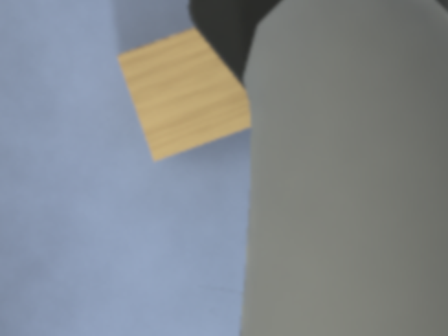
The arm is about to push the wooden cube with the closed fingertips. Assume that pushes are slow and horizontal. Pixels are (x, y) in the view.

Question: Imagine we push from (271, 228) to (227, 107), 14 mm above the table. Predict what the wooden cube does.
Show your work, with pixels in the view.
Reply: In the view, it goes mostly up.
The center of mass is at (185, 87).
The push's line passes right of the center of mass.
Pushing up, right of the center of mass, turns it counterclockwise.
Answer: It slides, and turns counterclockwise by about 25° (seen from above).
